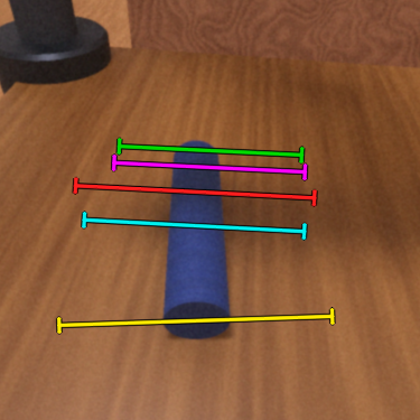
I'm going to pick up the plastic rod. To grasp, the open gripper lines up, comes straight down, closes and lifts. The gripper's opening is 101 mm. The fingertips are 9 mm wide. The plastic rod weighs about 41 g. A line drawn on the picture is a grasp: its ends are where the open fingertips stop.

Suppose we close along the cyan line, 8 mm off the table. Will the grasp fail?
No.
